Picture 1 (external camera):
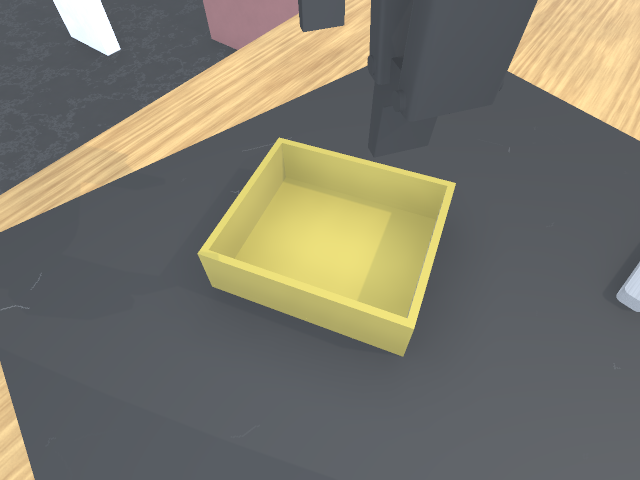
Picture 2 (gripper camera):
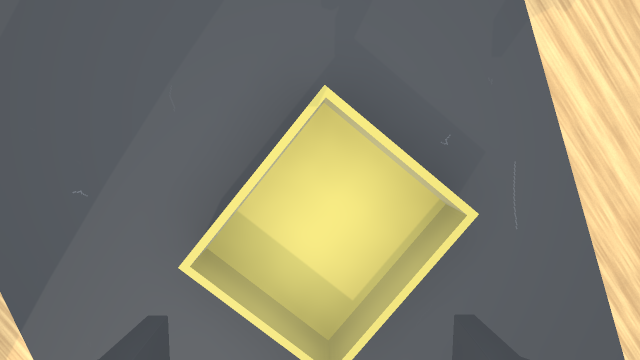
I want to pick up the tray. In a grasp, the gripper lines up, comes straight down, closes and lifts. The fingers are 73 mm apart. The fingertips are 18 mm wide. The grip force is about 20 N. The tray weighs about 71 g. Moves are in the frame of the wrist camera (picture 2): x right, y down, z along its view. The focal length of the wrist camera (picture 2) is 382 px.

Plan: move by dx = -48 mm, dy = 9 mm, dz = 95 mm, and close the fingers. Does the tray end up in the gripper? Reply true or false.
true

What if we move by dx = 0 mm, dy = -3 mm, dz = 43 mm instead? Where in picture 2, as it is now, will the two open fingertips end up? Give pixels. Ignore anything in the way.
(215, 289) and (412, 288)

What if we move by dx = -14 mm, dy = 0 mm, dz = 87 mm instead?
(211, 269) and (361, 269)
